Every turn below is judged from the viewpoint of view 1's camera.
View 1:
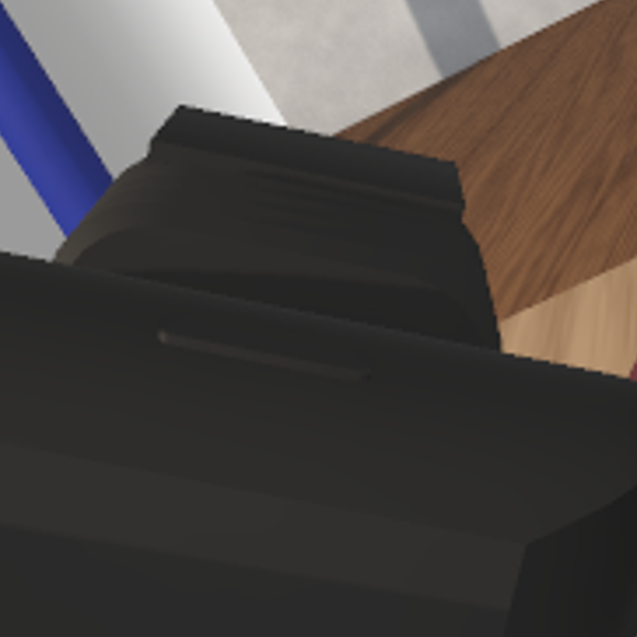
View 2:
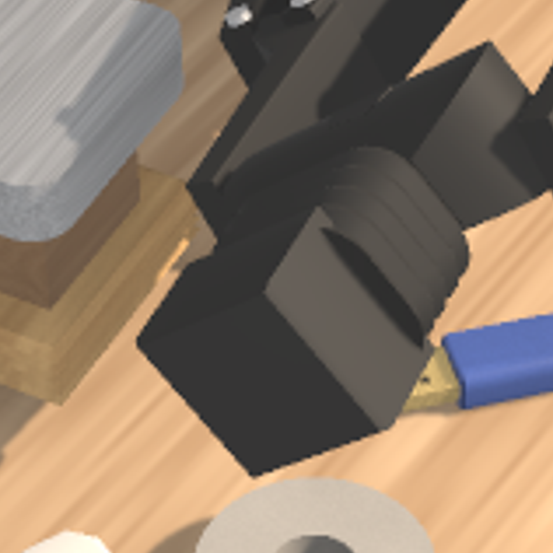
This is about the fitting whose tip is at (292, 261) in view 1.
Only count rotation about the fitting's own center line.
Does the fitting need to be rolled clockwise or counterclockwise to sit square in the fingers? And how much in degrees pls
counterclockwise, 12 deg

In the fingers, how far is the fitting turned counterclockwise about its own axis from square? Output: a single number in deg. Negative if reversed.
-12
